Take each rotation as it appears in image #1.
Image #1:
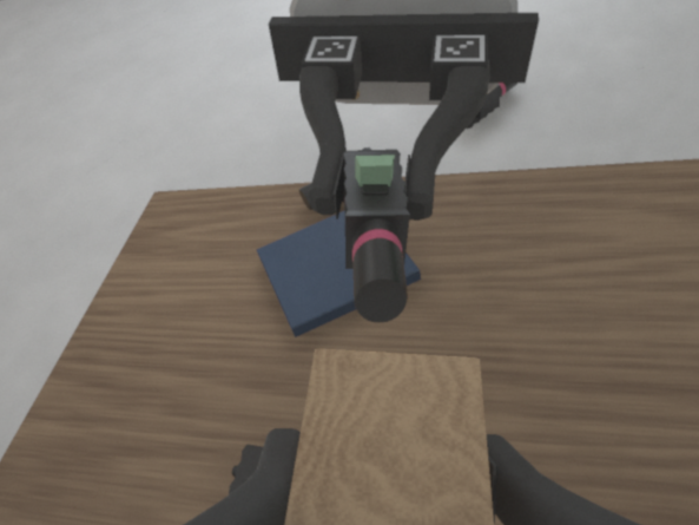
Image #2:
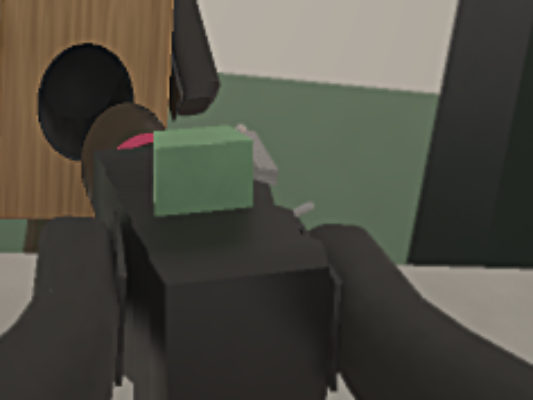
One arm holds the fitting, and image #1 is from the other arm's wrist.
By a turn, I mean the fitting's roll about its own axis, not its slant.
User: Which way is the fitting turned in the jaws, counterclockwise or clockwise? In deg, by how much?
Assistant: 3° clockwise
